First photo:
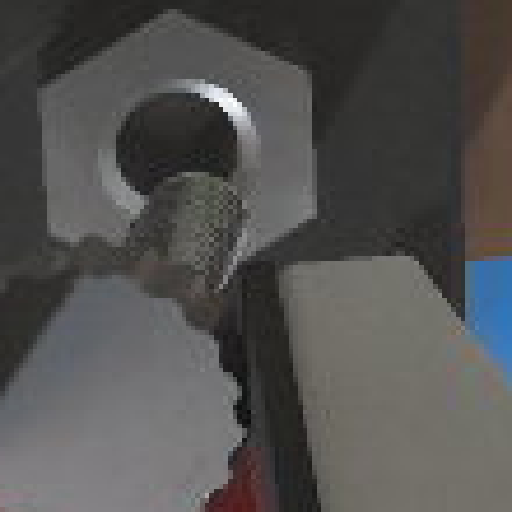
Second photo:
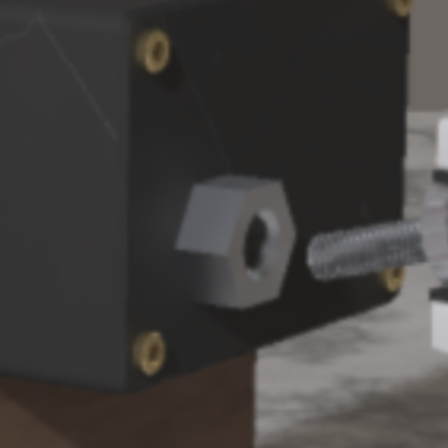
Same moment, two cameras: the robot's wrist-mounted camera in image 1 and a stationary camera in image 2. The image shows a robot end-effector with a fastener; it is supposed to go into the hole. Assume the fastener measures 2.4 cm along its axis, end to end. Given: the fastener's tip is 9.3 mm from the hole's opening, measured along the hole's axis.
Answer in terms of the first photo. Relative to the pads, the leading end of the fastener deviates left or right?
right
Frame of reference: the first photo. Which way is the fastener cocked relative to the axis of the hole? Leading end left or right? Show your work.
Leading end at [198, 219]
20 mm back along its center line: [106, 374]
If it were straight, that would be at [221, 367]
The difference has a component of 115.1 px left
At about 21.89 px/mm, that's 115.1 / 21.89 = 5.3 mm
Its back end leans asin(5.3 / 20) = 15° that way, so its leading end points right
Final answer: right
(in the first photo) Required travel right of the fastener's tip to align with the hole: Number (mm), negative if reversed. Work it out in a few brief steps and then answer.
Leading end at [198, 219], hole at [178, 154]
Gap along the axis ≈ 9.3 mm
Pushed straight in, it lands at [190, 164]
Its miss has a component of 10.0 px right
Scale that way ≈ 17.24 px/mm
Offset = 10.0 / 17.24 = 0.6 mm
Final answer: -0.6
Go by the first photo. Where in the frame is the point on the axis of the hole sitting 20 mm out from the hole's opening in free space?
[196, 280]
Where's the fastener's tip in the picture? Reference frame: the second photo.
[319, 258]
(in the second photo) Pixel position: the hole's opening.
[261, 244]
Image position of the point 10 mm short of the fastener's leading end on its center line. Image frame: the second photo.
[383, 246]
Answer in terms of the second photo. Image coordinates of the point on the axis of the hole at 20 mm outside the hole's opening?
[393, 261]
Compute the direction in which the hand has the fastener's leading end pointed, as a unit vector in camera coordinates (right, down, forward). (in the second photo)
[-0.80, 0.10, 0.60]
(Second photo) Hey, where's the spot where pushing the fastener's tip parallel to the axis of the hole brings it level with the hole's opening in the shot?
[258, 250]
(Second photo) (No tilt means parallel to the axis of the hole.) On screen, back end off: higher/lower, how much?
Higher, 15°
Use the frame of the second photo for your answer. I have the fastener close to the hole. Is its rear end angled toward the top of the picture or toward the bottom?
Top
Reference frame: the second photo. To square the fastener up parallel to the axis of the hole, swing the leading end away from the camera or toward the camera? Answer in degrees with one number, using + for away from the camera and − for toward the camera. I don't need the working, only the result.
-4
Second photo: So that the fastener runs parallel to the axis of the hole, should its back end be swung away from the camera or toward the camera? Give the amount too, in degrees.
away, 4°
